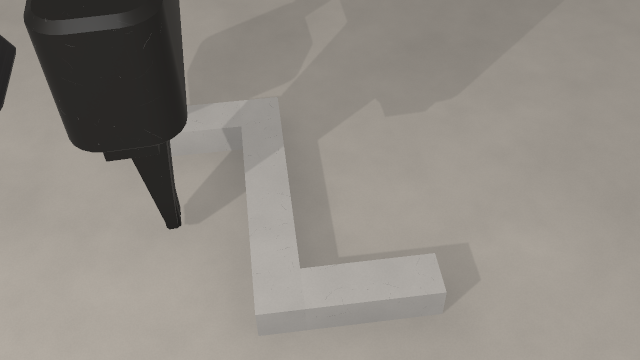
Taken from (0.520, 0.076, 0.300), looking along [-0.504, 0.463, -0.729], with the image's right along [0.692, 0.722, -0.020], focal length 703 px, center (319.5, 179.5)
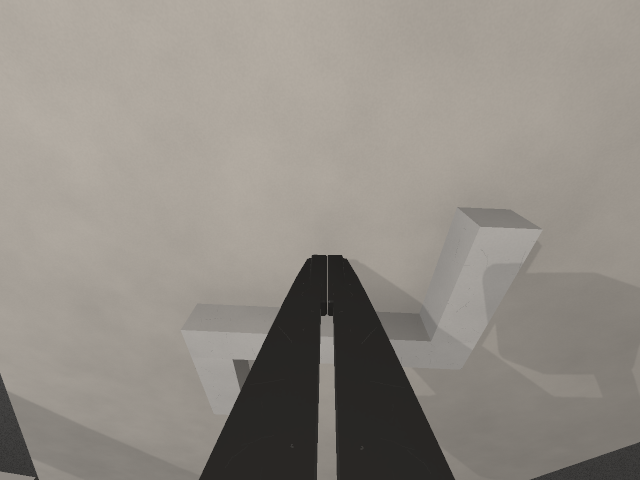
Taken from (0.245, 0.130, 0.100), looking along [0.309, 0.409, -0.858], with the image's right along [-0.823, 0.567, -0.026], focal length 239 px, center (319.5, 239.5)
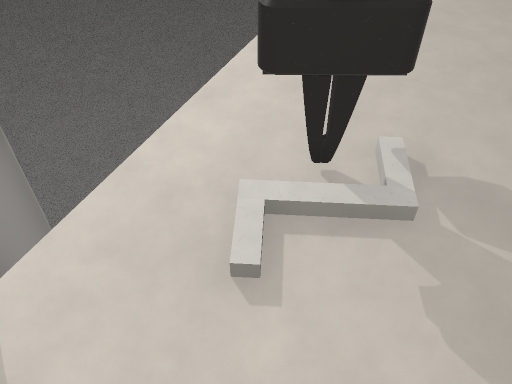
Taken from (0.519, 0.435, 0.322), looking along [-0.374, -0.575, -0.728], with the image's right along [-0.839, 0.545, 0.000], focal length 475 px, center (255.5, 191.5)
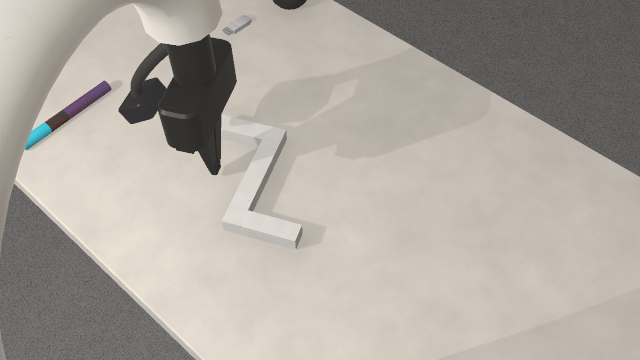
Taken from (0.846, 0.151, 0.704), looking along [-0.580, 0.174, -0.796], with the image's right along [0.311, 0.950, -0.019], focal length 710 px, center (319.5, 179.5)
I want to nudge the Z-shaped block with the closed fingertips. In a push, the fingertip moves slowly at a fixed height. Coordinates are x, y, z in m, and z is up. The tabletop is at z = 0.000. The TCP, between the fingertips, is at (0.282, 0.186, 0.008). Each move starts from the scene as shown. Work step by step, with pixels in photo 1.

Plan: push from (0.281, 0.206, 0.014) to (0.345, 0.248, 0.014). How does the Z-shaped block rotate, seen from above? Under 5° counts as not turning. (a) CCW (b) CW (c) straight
Center of mass: (269, 202)
Path: (200, 189) to (336, 211)
Looking along the push, its line passes 0.003 m right of the center of mass.
That leaves almost no lever to turn it.
Answer: c

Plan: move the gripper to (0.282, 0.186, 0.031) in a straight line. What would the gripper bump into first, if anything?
Path of the gripper's tip: (173, 217) to (166, 189)
Height above the table: 0.008 m to 0.031 m
Nothing is in the way.
Answer: Nothing

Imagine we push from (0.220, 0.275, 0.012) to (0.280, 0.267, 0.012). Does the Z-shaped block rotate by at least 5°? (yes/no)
Center of mass: (269, 202)
Path: (229, 86) to (282, 138)
Looking along the push, its line passes 0.033 m left of the center of mass.
Pushing on the left turns it clockwise.
Answer: yes

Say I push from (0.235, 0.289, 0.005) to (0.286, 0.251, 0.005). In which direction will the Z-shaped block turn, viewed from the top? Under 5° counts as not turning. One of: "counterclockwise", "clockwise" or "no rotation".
Center of mass: (269, 202)
Path: (261, 95) to (269, 164)
Looking along the push, its line passes 0.002 m left of the center of mass.
That leaves almost no lever to turn it.
Answer: no rotation

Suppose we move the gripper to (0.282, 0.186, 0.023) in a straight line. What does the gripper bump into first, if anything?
Path of the gripper's tip: (173, 217) to (168, 198)
Height above the table: 0.008 m to 0.023 m
Nothing is in the way.
Answer: Nothing
